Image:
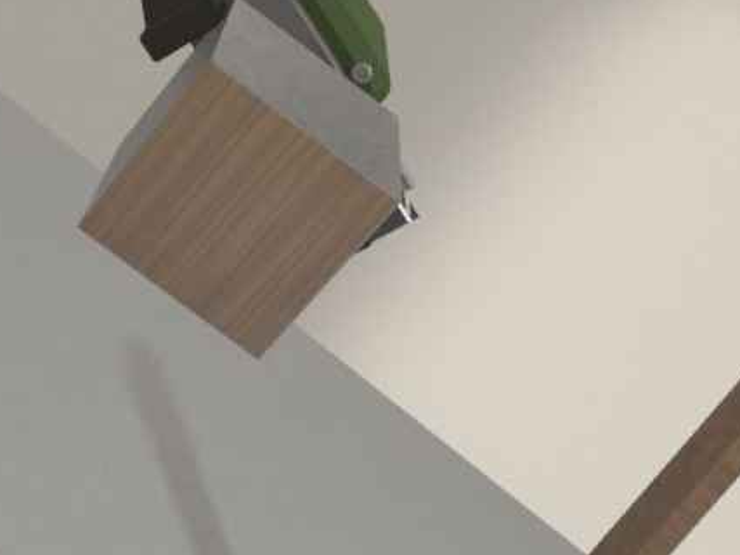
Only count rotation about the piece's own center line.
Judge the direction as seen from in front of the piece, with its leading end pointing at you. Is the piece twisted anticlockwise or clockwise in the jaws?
Anticlockwise
